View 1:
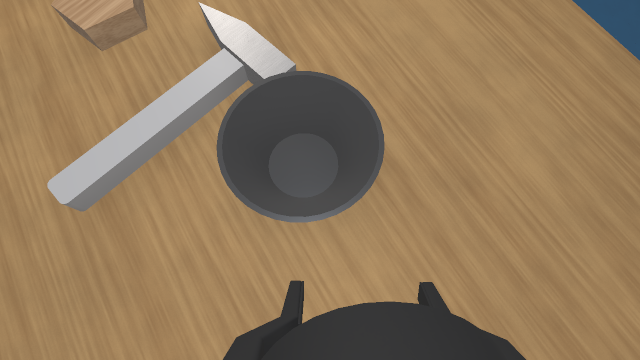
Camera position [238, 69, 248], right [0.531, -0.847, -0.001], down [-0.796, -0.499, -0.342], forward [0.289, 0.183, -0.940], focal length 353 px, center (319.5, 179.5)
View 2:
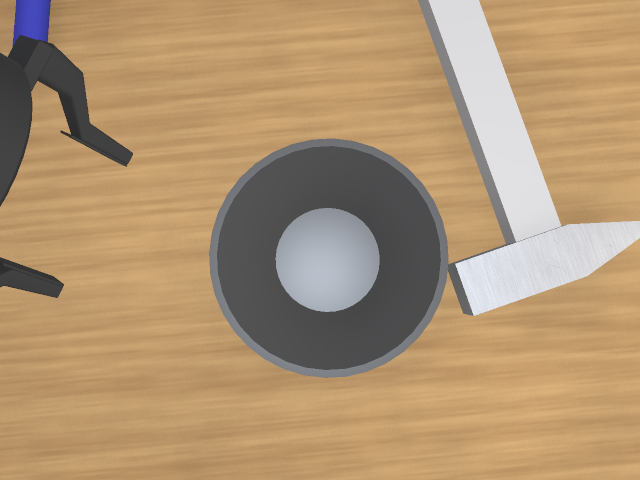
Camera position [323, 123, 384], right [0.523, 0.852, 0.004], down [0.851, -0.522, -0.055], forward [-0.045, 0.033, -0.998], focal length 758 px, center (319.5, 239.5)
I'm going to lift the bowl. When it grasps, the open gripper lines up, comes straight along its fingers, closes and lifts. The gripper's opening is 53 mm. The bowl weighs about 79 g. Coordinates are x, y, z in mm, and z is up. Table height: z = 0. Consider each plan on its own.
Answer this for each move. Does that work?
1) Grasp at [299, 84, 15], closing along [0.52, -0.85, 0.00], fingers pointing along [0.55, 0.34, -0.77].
No.
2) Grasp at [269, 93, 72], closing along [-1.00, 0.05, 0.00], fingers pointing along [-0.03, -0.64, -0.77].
No.
